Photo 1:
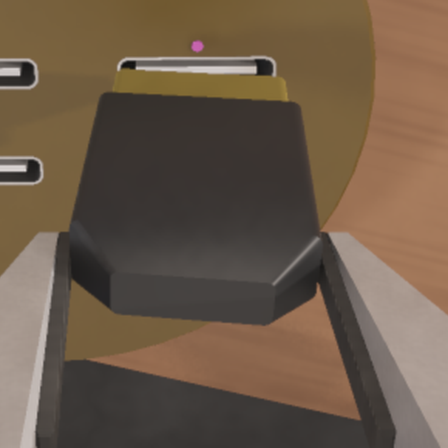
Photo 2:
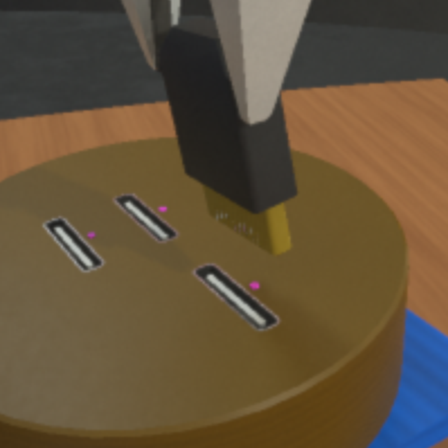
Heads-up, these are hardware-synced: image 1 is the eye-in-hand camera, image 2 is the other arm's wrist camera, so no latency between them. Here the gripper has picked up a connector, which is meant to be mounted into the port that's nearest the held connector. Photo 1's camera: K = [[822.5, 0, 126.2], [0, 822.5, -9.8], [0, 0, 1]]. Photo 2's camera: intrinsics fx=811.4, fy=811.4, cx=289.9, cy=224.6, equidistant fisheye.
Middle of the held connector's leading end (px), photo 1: (199, 84)
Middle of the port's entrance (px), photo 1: (196, 72)
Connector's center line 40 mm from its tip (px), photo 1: (192, 263)
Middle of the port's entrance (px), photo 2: (234, 295)
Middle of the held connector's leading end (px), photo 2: (248, 230)
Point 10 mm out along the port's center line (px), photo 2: (231, 257)
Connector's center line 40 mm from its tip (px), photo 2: (212, 54)
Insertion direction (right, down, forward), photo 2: [0.03, 0.85, 0.52]
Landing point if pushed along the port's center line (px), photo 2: (251, 285)
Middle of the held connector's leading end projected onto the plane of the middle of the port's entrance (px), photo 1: (193, 46)
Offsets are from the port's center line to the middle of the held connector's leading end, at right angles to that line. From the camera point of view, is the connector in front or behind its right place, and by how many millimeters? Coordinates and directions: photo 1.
In front, 5.3 mm
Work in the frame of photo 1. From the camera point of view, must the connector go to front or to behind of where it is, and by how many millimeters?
To behind, 5.3 mm
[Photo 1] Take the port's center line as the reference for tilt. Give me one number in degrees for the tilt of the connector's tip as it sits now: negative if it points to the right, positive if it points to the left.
-6.5°
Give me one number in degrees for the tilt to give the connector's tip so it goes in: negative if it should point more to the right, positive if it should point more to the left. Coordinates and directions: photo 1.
+6.5°
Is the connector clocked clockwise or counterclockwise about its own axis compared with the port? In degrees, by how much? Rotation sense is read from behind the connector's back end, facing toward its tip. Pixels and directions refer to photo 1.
Clockwise, 0.5°
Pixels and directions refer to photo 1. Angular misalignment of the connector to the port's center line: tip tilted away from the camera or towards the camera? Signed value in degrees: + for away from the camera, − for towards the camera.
-3.7
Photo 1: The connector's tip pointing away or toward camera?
toward
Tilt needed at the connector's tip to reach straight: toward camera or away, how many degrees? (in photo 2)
Away, 2.5°
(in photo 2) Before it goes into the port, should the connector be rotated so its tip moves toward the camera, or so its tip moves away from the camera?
It should be rotated so its tip moves away from the camera.
